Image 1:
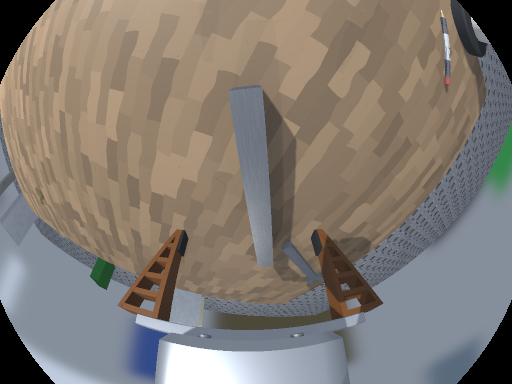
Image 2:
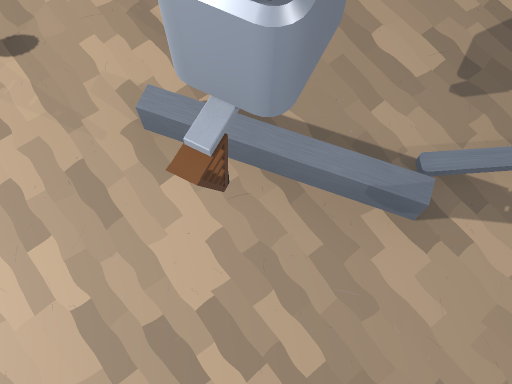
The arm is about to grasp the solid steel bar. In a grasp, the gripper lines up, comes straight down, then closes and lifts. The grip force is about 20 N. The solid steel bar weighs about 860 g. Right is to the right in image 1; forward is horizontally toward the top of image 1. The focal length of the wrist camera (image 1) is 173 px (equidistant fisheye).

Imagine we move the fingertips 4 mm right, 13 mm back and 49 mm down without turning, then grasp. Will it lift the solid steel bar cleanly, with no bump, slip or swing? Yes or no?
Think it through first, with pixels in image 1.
Open fingertips: [207, 200] and [299, 200]
Their height above the table: 13 mm
Way in: clear.
The fingers overlap it by 17 mm from their tips.
Width at the pads: 19 mm
Once gripped, the pads press on it about 5° from head-on.
Weight: about 860 g
Center of mass: [259, 202], 1 mm horizontally from the middle of where it's gripped
The pads can hold that.
Answer: Yes
